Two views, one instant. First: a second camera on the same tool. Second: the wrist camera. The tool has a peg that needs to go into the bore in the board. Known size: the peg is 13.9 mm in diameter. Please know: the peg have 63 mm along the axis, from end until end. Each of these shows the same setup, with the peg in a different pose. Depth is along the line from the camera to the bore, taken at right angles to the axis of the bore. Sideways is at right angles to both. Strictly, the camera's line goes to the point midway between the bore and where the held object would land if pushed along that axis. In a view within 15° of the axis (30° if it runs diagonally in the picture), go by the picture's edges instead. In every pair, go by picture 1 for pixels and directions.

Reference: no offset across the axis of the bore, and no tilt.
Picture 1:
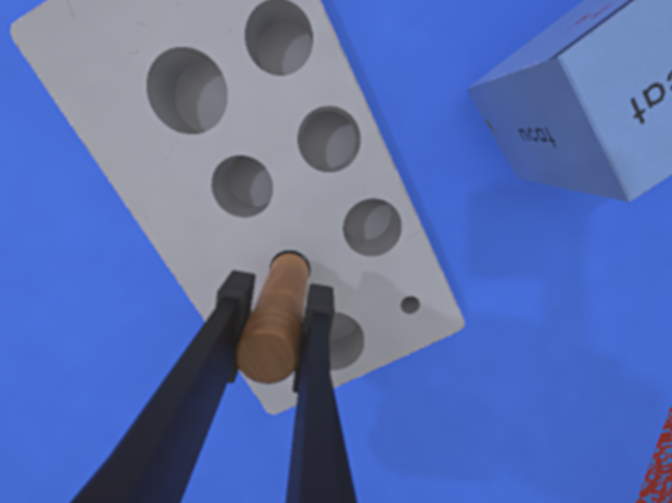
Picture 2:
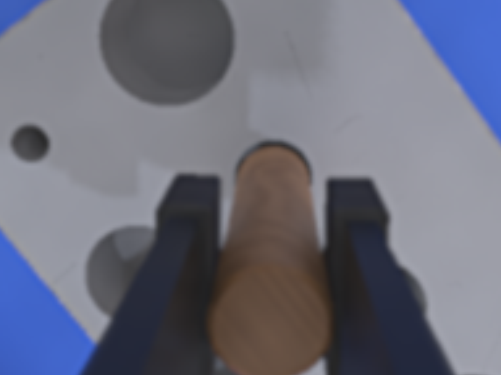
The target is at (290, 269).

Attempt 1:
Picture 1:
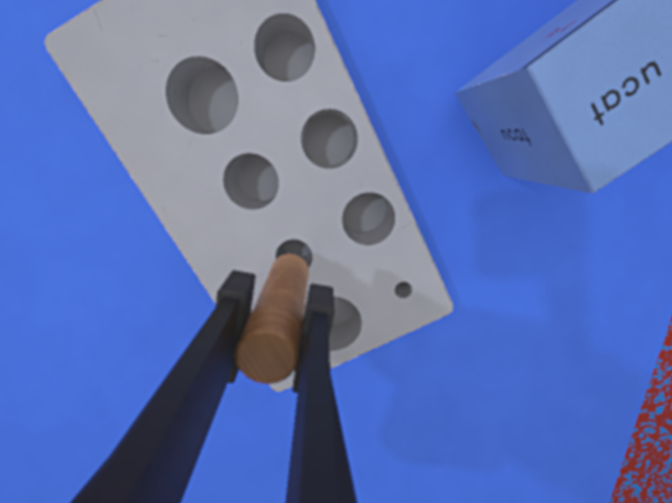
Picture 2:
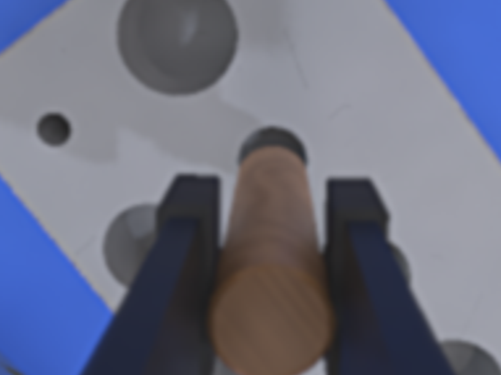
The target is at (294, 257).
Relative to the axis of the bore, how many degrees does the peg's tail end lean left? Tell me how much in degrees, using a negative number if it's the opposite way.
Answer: 0.2
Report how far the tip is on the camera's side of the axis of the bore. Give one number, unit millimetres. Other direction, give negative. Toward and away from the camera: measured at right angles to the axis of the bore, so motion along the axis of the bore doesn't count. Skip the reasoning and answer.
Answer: -0.2
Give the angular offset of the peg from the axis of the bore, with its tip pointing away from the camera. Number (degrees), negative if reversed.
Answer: 0.0

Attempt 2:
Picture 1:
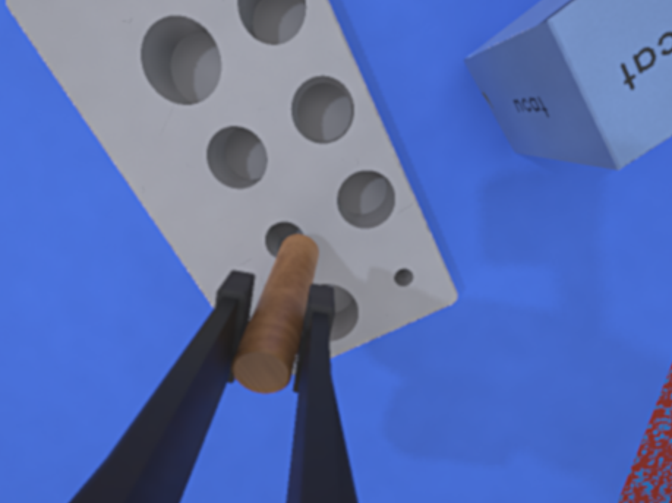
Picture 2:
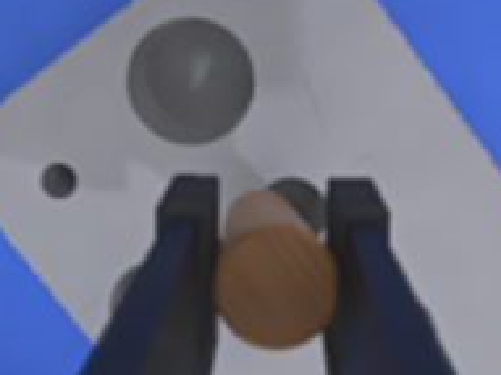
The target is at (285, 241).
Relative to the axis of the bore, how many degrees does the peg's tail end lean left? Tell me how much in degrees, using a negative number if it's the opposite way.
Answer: 1.0
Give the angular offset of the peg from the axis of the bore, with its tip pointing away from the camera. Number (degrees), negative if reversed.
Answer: -9.7

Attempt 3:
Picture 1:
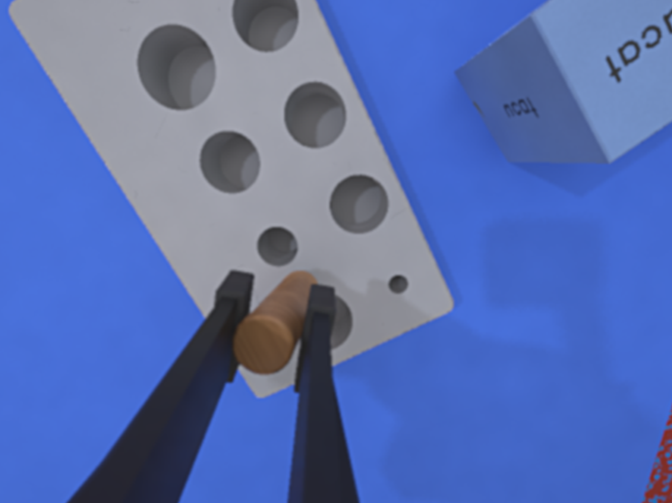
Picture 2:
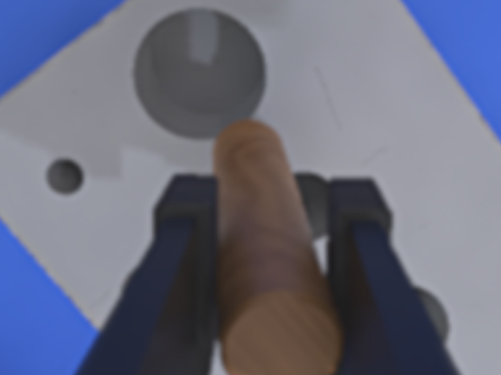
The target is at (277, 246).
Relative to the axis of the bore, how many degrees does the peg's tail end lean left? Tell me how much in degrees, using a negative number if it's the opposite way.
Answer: 5.1
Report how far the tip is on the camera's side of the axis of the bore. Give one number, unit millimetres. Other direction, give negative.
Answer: -9.8
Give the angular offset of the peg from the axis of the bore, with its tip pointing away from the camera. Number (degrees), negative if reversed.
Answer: 4.3
